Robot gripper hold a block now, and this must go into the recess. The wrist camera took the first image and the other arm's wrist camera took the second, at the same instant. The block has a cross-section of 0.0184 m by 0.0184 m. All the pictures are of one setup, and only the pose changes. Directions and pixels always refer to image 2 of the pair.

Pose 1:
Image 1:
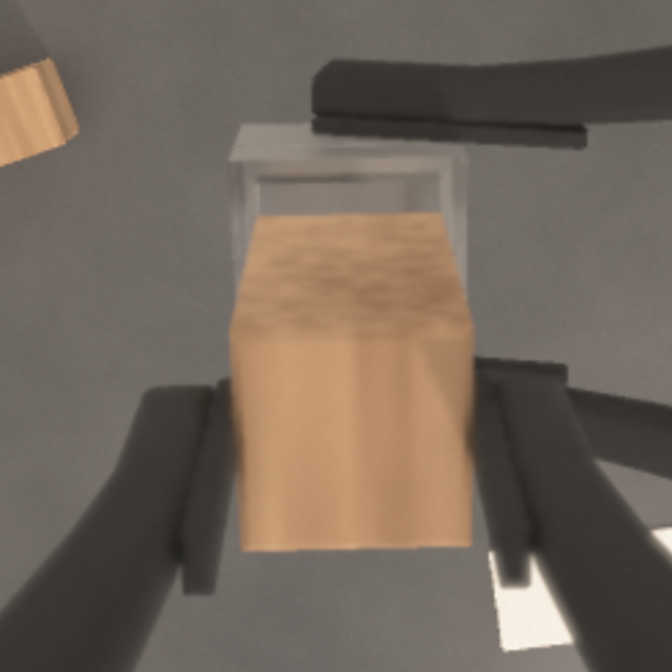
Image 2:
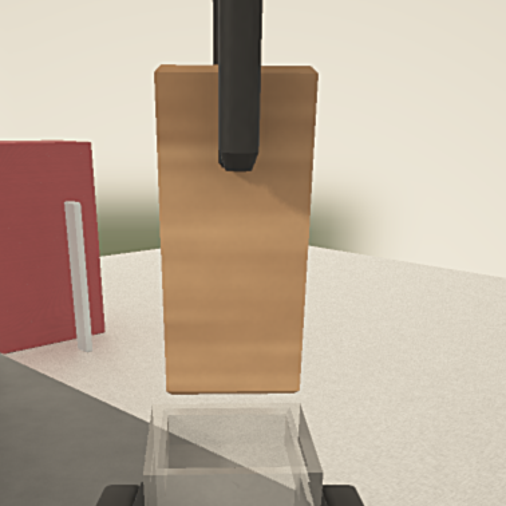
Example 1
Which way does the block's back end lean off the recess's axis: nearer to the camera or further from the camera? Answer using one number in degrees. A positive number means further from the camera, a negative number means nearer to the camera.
0
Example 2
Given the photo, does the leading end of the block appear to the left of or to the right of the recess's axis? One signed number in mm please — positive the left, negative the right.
0
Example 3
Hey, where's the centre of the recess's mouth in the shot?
[229, 435]

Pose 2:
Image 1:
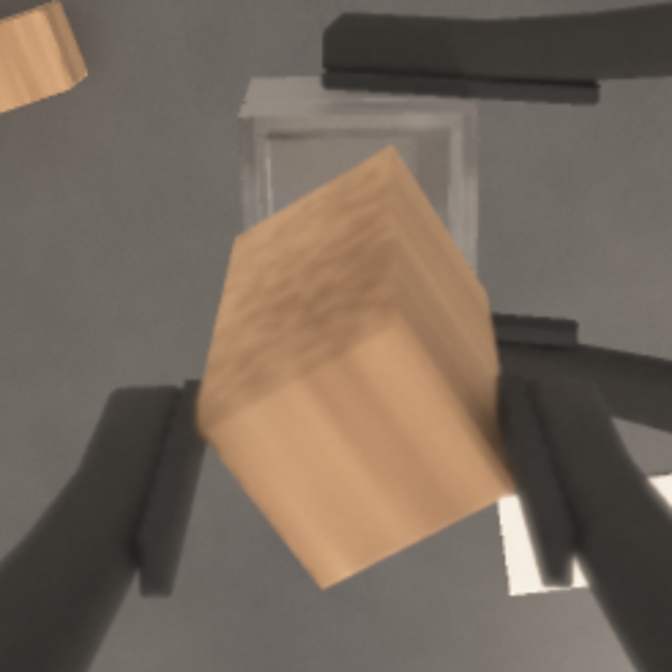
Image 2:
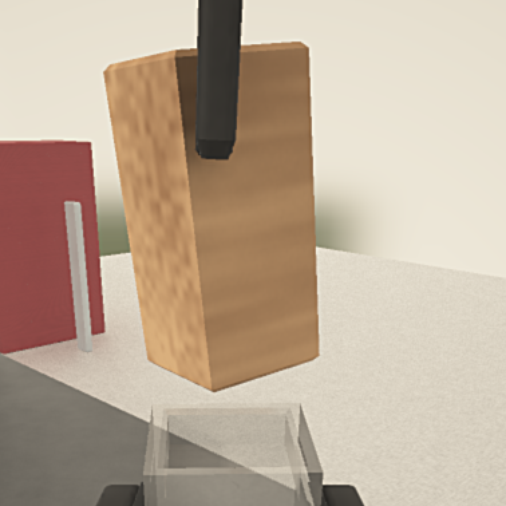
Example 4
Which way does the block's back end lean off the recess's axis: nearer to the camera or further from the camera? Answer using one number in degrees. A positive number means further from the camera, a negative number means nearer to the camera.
1
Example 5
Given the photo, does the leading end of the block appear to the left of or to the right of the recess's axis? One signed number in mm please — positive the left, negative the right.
0
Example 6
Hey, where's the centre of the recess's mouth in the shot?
[229, 435]

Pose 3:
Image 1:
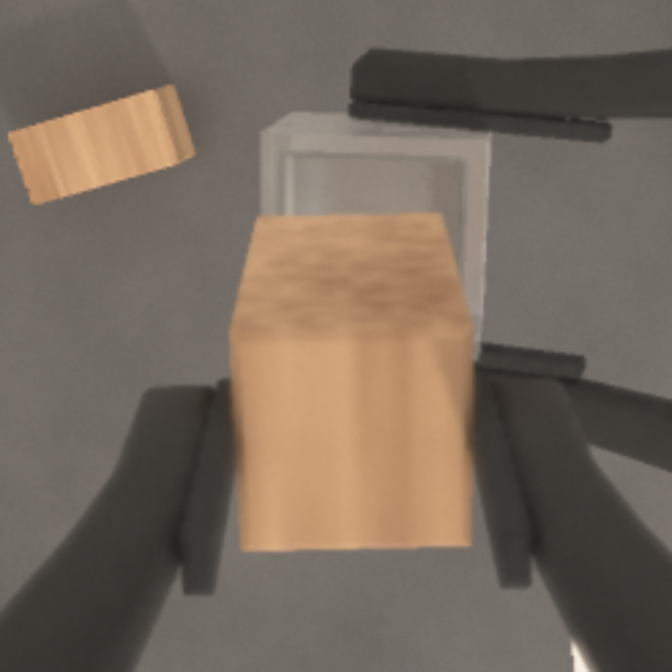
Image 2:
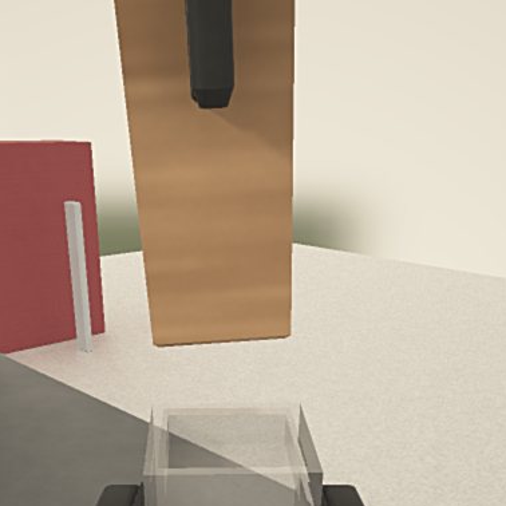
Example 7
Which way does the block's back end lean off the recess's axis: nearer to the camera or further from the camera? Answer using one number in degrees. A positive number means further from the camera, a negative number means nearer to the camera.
-7
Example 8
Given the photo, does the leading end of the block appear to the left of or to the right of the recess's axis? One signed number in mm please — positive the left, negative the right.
2
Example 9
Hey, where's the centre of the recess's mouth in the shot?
[229, 435]

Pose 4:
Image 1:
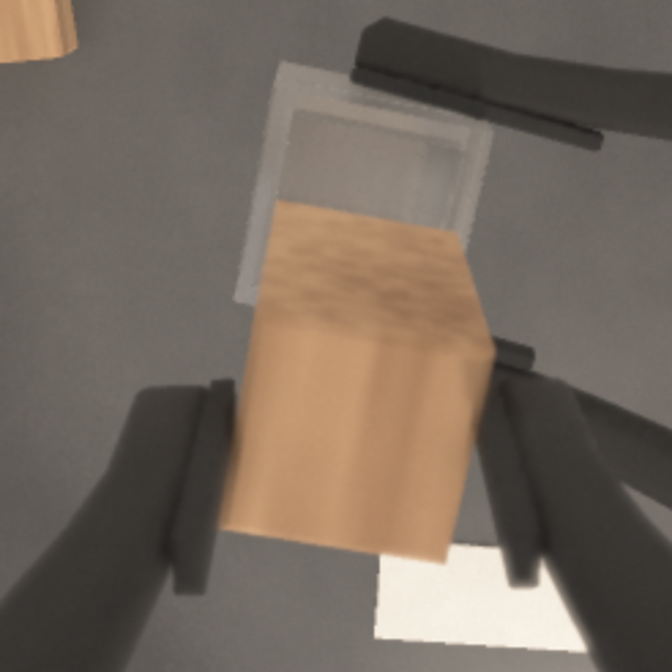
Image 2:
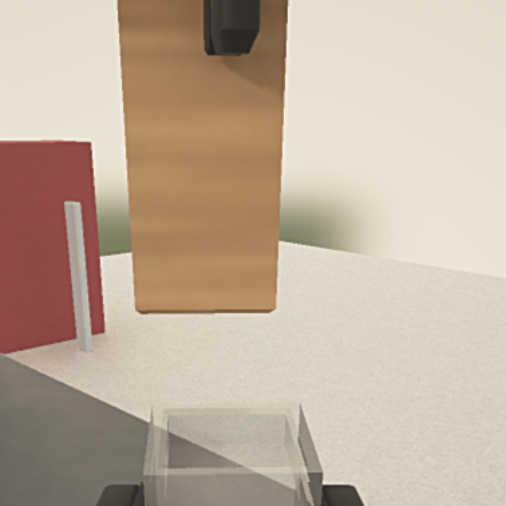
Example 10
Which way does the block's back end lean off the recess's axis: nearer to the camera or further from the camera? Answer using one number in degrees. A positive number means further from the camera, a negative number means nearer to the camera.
0
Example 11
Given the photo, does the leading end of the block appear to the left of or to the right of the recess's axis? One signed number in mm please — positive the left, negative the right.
4
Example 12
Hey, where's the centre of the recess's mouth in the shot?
[229, 435]

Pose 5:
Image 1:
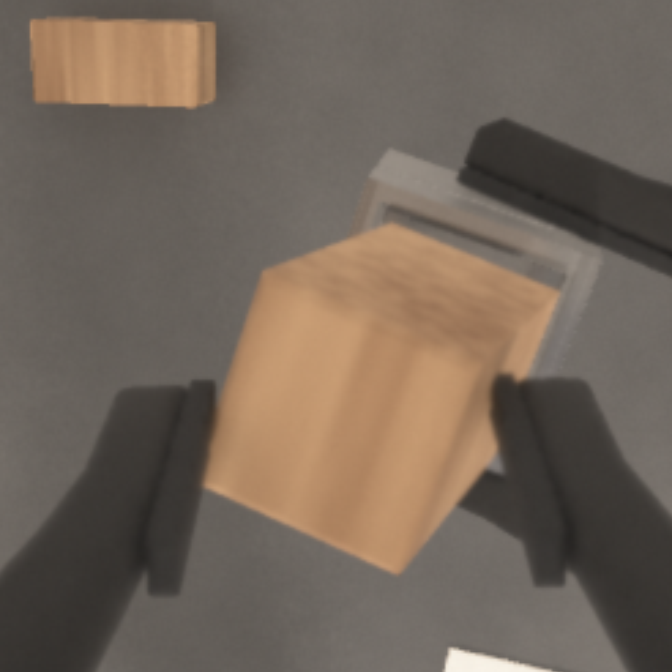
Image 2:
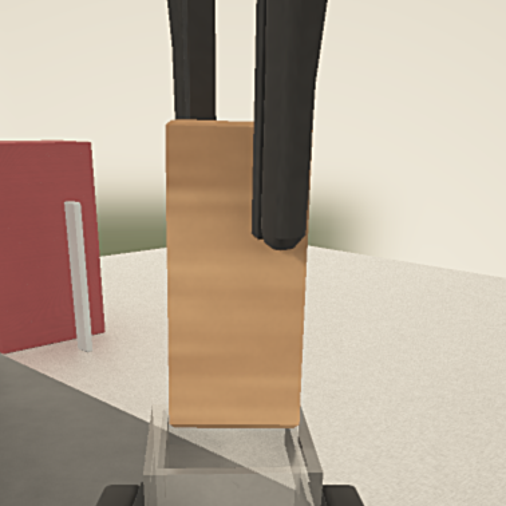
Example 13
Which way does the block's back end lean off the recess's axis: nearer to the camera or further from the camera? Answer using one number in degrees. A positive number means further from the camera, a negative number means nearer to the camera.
11
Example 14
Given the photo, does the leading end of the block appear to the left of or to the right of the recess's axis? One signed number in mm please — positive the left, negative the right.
0
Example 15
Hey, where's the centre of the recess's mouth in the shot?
[229, 435]
